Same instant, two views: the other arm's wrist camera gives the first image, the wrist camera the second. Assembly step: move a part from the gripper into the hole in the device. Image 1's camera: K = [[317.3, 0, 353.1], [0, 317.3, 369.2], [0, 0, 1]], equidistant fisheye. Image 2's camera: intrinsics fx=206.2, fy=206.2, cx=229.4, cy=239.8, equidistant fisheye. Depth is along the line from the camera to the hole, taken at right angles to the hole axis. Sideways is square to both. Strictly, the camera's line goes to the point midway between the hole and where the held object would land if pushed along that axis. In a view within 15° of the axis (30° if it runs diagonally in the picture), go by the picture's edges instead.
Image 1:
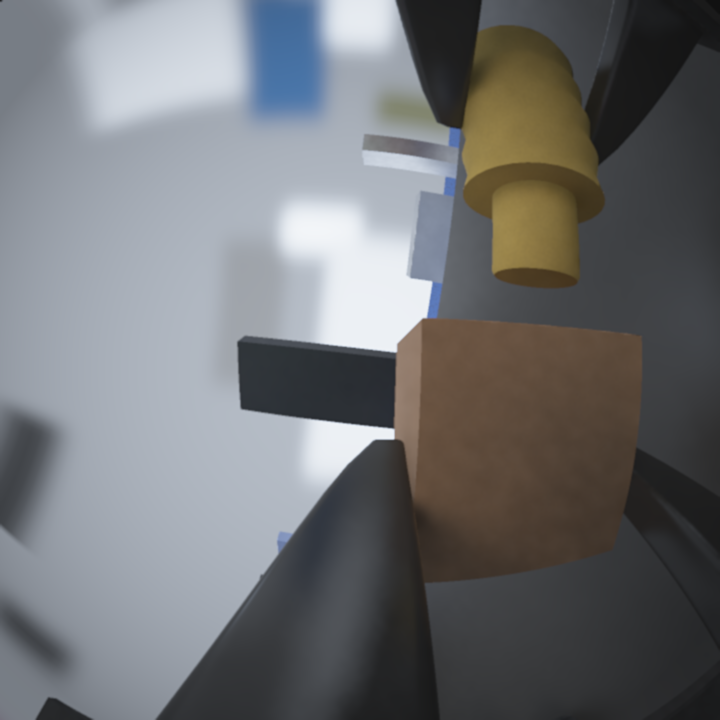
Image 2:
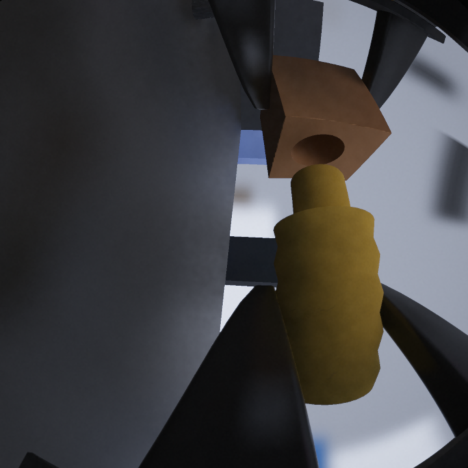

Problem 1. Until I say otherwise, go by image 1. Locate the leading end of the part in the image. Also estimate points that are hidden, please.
[535, 279]
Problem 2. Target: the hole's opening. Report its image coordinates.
[525, 338]
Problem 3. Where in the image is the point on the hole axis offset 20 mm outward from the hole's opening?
[521, 263]
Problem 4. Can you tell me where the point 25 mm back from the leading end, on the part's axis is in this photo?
[533, 195]
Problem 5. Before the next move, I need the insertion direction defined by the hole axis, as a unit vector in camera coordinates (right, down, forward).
[-0.02, 1.00, 0.00]
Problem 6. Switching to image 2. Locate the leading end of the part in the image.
[317, 180]
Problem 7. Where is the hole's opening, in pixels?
[318, 151]
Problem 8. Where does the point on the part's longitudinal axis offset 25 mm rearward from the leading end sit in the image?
[324, 233]
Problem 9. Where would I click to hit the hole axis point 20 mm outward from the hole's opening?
[326, 188]
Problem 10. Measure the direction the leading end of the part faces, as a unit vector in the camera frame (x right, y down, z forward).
[0.04, -0.95, 0.30]
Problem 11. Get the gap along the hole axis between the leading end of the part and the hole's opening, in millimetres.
16.1
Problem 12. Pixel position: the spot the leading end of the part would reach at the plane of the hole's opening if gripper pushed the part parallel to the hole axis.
[310, 150]
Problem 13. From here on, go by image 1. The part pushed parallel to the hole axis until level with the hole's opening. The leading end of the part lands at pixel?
[539, 338]
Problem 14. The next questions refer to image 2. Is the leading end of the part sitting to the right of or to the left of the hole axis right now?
Left
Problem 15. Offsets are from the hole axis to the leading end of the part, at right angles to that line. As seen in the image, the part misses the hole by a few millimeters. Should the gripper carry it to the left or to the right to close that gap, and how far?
To the right, 3.6 mm
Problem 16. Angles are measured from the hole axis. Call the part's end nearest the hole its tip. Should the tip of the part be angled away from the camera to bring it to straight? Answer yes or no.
no
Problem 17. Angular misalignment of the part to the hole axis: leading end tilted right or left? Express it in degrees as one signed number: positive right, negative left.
1
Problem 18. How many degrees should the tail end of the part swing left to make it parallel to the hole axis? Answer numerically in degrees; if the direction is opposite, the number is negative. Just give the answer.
-1
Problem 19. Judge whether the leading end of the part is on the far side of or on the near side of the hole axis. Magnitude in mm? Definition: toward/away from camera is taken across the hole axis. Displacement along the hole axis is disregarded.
2.1 mm to the near side
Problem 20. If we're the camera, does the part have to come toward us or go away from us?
away from us
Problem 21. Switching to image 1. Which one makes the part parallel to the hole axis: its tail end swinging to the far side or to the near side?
Far side
